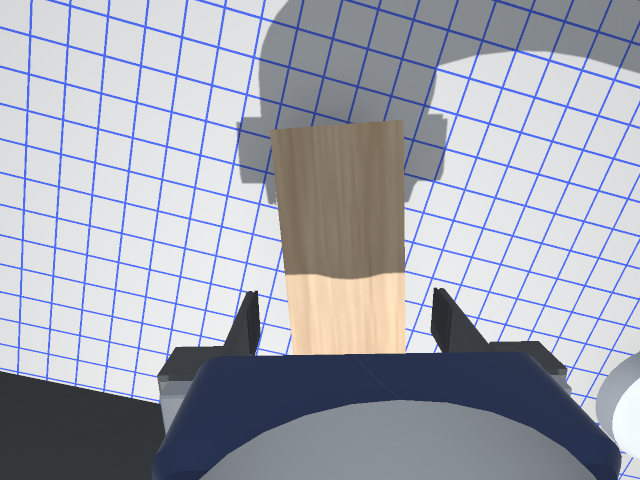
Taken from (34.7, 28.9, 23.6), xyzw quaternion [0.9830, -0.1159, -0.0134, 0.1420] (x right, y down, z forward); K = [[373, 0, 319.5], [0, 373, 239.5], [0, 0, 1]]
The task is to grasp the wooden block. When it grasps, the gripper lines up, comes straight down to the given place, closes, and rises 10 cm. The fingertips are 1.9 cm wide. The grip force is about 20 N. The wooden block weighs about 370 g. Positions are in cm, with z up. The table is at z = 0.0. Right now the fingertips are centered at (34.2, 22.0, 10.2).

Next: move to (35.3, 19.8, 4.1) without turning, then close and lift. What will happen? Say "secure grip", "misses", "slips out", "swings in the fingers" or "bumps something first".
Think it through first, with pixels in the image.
Open fingertips: (305, 290) and (425, 288)
Their height above the table: 4.1 cm
Way in: a finger hits the wooden block at (301, 340).
Answer: bumps something first

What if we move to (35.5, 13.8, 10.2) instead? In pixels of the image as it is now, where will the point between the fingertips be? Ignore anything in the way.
(413, 464)

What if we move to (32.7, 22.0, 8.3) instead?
(311, 297)

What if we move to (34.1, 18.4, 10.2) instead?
(361, 386)

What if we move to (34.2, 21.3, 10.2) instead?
(349, 326)
